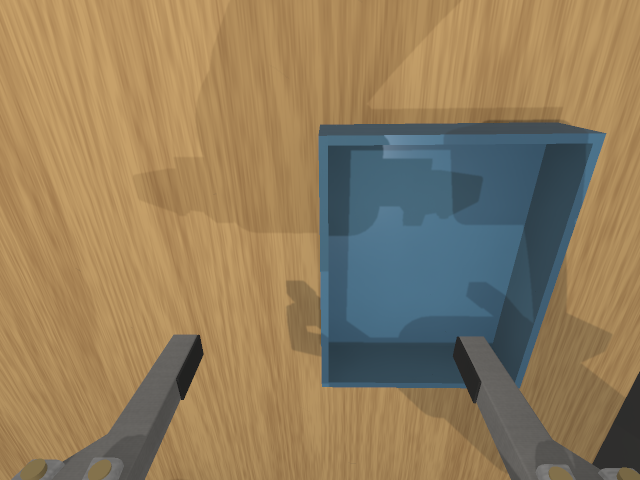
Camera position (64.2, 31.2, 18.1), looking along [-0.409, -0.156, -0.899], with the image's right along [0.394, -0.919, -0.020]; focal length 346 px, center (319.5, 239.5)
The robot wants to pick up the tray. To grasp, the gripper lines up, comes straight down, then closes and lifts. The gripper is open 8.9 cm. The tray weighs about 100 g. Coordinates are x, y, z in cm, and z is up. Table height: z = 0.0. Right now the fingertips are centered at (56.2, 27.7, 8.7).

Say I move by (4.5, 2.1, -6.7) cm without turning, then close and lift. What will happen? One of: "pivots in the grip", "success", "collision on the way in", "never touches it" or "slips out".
success

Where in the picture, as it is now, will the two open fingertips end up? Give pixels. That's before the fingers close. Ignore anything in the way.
(229, 161) and (420, 161)

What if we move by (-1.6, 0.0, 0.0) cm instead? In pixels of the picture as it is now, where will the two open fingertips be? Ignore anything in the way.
(191, 374) and (430, 376)

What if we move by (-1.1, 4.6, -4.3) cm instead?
(128, 262) and (322, 263)

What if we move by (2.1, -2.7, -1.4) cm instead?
(297, 301) and (535, 302)

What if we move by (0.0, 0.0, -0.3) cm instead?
(204, 338) and (451, 339)

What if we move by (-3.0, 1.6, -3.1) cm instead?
(175, 331) and (366, 332)

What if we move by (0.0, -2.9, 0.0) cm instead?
(278, 369) and (522, 371)

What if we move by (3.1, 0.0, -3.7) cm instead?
(250, 227) and (467, 227)

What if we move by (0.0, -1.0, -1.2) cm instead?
(237, 330) and (467, 332)
